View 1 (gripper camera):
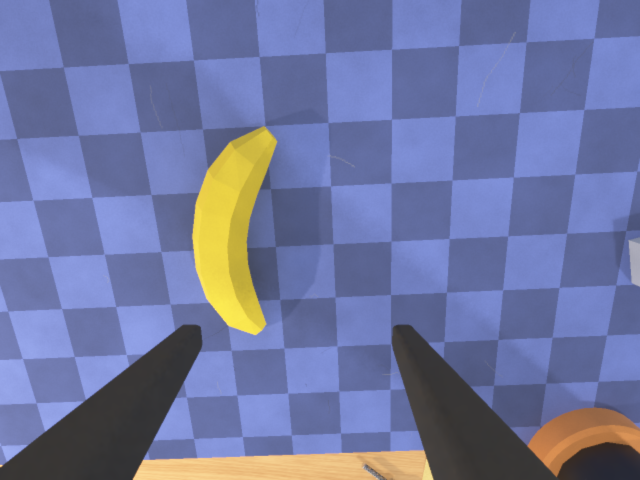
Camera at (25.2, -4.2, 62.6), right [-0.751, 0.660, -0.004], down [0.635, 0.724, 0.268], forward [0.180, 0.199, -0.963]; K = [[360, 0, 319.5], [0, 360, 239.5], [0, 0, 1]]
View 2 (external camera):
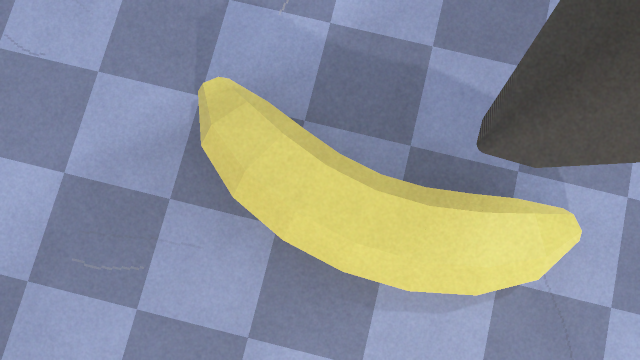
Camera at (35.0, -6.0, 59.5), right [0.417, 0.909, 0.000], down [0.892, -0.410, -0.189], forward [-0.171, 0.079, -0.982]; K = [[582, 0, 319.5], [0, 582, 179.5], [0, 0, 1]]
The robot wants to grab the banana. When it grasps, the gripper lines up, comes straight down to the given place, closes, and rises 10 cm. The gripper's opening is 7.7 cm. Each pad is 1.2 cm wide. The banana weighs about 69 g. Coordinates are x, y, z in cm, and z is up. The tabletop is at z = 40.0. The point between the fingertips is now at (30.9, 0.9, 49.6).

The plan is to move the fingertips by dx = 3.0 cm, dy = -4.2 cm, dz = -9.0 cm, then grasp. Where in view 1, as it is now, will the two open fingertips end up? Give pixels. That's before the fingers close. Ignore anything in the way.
(167, 244) and (287, 244)

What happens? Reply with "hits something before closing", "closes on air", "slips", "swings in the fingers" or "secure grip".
secure grip

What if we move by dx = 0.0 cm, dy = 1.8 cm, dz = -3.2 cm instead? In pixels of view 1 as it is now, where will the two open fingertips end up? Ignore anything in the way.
(248, 326) and (402, 326)

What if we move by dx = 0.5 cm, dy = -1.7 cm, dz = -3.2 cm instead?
(191, 283) and (350, 283)

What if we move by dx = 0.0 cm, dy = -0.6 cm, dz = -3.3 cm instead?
(214, 291) and (371, 291)

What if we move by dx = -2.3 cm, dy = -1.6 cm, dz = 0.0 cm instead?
(212, 274) and (413, 274)

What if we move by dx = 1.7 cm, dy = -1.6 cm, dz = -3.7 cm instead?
(178, 296) and (331, 296)

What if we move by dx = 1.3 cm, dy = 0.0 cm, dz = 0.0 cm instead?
(180, 354) and (367, 354)

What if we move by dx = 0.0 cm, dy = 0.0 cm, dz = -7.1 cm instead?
(240, 273) and (369, 273)

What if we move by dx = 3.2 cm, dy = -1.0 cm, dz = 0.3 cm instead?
(126, 369) and (316, 369)
